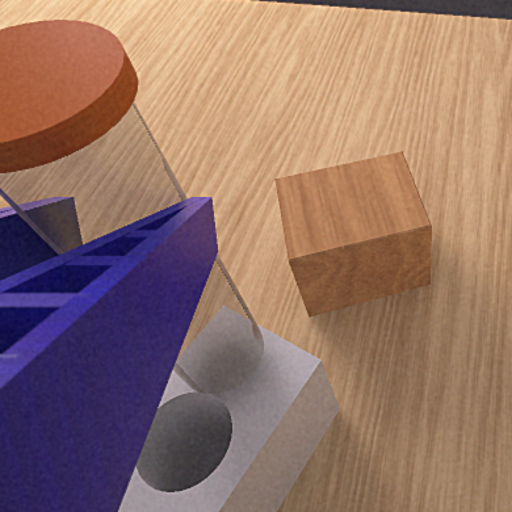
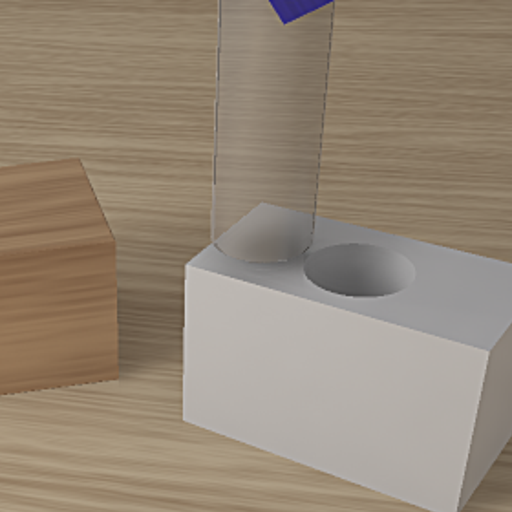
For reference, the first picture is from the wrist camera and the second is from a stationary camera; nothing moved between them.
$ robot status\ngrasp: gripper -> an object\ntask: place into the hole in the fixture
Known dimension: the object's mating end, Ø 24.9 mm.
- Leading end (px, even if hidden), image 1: [223, 353]
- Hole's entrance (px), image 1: [184, 439]
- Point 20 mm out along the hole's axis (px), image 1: [156, 417]
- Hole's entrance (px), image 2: [358, 269]
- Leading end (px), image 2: [261, 240]
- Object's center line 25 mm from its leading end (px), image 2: [267, 145]
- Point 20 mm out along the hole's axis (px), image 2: [368, 193]
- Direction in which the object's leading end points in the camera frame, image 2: [0.07, 0.79, 0.60]
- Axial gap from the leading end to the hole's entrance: 3.9 mm
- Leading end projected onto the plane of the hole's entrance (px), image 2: [260, 255]
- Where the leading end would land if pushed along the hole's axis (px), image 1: [226, 358]

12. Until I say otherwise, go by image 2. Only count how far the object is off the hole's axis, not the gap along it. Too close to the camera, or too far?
Too far.

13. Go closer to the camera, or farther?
Closer.

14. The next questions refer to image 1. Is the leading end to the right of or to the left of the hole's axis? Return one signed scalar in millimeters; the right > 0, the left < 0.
6.4

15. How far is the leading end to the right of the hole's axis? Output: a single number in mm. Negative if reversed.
6.4
